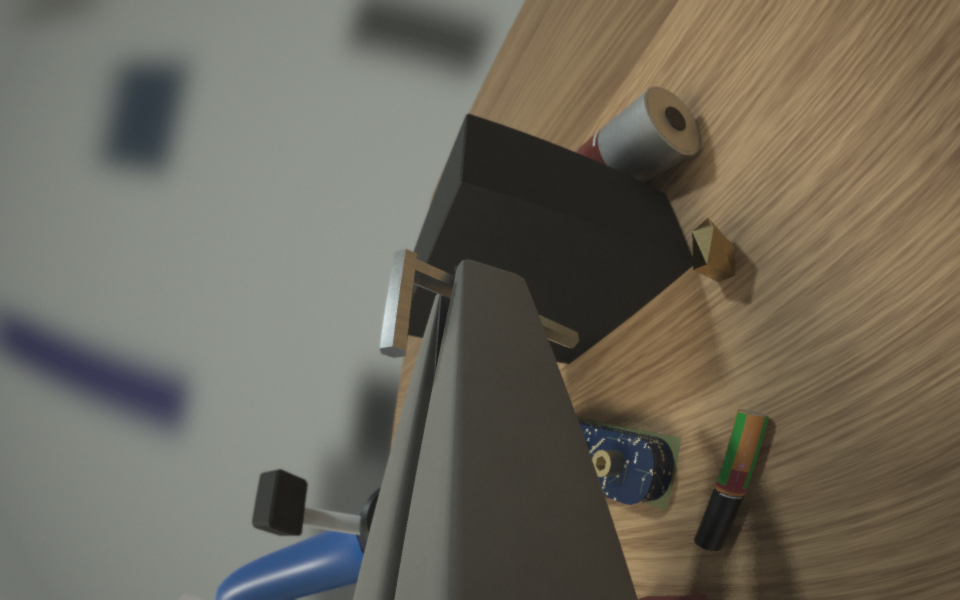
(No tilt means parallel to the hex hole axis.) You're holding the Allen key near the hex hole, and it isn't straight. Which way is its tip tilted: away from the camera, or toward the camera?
away

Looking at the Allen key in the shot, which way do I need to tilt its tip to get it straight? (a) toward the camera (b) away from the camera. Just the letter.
a

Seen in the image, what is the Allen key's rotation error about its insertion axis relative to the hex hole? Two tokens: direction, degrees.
anticlockwise 21

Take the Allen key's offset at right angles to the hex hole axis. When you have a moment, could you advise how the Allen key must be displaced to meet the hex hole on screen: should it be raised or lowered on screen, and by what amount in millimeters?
Lowered, 40 mm

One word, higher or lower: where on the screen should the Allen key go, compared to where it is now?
lower

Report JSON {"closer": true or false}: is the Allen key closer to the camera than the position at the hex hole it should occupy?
{"closer": true}

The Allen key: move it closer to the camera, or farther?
Farther

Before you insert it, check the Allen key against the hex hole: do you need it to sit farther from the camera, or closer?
Farther

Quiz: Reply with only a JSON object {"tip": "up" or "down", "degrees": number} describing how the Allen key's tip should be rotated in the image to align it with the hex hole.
{"tip": "up", "degrees": 5}

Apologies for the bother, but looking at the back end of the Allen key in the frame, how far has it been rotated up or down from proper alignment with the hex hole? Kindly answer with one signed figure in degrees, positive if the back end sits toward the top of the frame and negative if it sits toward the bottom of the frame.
+5°

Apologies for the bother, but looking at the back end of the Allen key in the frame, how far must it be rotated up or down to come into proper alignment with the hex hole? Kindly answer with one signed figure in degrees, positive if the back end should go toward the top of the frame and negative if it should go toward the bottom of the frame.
-5°
